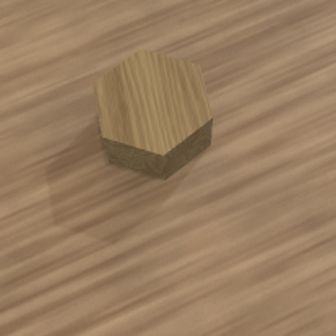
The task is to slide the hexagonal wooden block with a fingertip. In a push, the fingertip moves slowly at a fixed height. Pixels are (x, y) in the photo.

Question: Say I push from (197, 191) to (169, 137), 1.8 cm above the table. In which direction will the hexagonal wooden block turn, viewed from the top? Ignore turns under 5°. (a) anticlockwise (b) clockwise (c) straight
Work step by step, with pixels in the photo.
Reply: In the photo, it goes mostly up.
The center of mass is at (153, 115). Projected to the push's height, it's at (152, 107).
The push's line passes through the center of mass.
Pushing up, through the center of mass, slides it with almost no turn.
Answer: c
